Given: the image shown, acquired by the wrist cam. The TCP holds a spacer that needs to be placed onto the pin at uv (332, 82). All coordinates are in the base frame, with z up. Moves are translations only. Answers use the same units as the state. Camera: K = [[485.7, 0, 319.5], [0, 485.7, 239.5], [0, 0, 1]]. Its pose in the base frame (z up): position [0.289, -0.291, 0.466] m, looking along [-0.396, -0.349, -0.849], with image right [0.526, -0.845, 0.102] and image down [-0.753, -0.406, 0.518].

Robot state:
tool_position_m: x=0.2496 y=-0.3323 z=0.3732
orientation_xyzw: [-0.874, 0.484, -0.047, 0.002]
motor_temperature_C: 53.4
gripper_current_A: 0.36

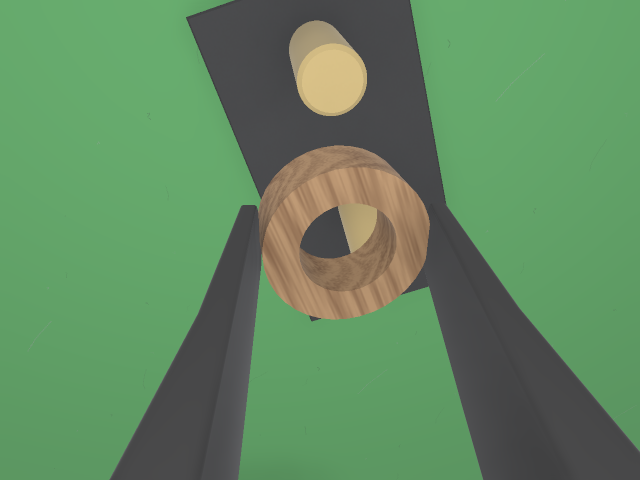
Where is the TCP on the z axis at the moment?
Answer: 0.3732 m

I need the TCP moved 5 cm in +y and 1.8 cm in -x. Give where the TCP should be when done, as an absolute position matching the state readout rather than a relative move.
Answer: x=0.2316 y=-0.2823 z=0.3732

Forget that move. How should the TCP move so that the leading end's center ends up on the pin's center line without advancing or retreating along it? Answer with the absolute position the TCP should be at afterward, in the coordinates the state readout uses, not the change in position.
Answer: x=0.2716 y=-0.3231 z=0.3732
